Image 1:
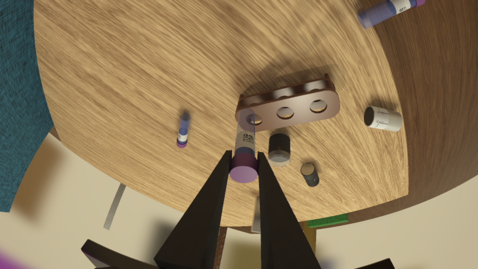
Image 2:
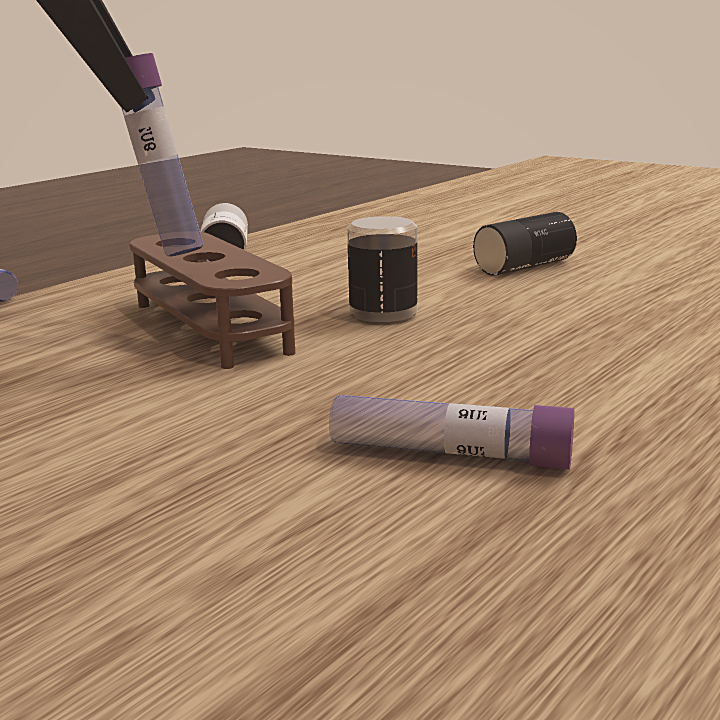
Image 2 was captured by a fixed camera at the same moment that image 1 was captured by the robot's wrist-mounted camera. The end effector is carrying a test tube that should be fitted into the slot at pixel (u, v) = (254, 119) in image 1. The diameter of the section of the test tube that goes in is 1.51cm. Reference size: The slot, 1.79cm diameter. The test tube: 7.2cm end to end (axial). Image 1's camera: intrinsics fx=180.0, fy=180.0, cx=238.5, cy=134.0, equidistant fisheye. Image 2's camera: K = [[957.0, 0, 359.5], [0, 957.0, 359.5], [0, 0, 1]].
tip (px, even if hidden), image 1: (246, 114)
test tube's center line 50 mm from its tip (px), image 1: (244, 151)
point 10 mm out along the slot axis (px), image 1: (253, 126)
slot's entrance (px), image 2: (236, 274)
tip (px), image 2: (185, 251)
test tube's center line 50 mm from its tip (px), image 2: (146, 120)
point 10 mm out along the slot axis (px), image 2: (235, 249)
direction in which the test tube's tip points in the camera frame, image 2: [0.24, 0.94, 0.26]
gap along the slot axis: 0.011 m
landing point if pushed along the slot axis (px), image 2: (187, 280)
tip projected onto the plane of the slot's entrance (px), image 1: (248, 106)

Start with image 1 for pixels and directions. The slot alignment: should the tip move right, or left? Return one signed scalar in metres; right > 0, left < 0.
0.008

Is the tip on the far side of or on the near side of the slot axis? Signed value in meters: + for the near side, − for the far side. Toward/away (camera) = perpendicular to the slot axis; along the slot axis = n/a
0.018

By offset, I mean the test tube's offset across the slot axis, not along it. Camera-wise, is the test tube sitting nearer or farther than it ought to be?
nearer

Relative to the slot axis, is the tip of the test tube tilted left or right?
left

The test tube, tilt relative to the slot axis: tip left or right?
left

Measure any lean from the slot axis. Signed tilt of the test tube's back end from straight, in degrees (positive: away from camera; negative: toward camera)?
-12.3°

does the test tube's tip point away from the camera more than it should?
yes

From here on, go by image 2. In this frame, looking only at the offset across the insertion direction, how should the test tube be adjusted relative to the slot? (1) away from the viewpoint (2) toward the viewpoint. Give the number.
1
